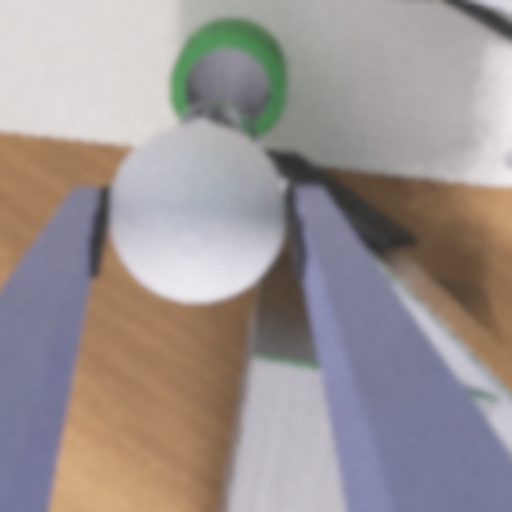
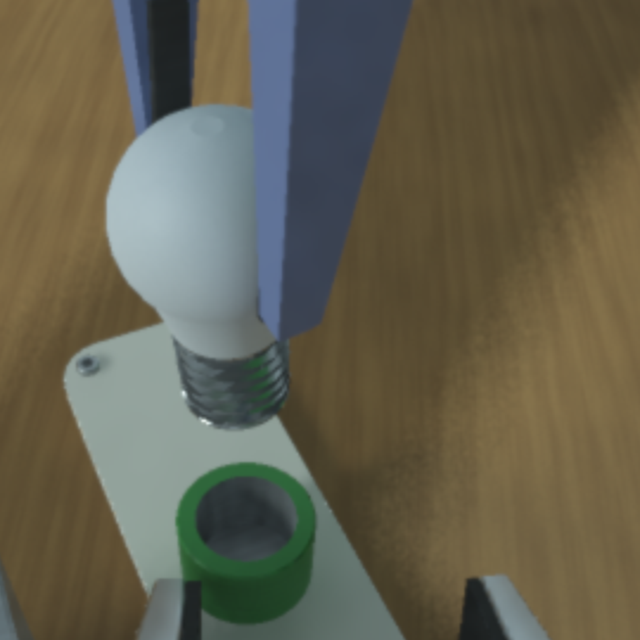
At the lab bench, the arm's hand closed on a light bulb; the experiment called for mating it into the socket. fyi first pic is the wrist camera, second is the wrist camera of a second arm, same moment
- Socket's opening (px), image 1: [227, 90]
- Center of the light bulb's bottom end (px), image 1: [215, 142]
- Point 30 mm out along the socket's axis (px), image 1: [215, 134]
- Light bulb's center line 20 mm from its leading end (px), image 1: [203, 187]
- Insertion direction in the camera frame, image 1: [0.08, -0.23, 0.97]
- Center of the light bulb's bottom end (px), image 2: [236, 389]
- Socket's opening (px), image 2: [245, 517]
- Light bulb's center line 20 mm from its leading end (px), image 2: [224, 276]
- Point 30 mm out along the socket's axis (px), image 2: [243, 390]
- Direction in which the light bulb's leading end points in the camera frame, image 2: [0.08, 0.69, 0.72]
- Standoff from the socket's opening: 30.7 mm
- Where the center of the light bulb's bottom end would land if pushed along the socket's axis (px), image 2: [240, 520]
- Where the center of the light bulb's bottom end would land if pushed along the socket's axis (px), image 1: [227, 96]
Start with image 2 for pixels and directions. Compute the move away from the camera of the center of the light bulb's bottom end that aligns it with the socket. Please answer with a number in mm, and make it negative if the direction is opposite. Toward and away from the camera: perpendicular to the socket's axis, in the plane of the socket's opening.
0.5
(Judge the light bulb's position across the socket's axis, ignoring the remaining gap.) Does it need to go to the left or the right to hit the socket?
right
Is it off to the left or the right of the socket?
left
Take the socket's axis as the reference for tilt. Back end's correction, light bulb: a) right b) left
a
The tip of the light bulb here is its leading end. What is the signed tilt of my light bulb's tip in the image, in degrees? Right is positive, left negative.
3°
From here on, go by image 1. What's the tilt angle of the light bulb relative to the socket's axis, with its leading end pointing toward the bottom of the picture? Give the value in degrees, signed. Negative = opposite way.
-3
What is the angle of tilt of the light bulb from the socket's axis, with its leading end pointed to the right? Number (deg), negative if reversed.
1
